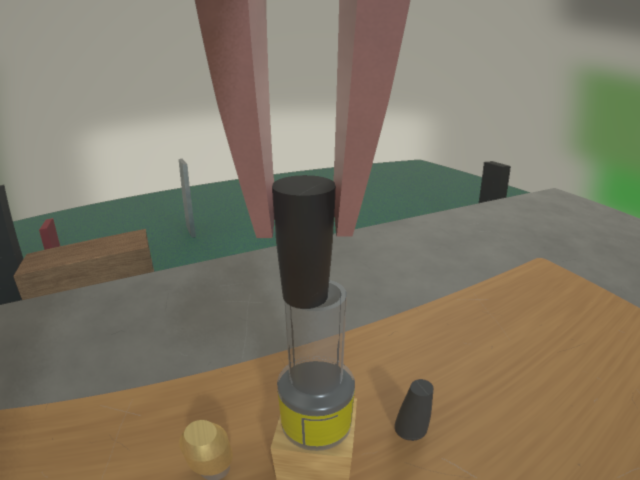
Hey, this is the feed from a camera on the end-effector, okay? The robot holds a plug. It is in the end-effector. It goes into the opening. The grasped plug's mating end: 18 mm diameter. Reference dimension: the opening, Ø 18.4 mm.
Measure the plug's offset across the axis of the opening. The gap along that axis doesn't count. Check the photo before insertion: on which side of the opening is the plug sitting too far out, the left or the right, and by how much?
The left, 3.6 mm
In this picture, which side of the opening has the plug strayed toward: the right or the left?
It has strayed toward the left.
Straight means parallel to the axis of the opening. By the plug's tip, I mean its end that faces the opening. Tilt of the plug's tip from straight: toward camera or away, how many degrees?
Away, 4°
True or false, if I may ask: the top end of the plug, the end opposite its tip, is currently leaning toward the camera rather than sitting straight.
True
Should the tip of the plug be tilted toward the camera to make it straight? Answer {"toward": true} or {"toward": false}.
{"toward": true}
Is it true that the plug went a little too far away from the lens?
No
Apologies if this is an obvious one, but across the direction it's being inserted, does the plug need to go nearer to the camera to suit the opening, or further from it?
further
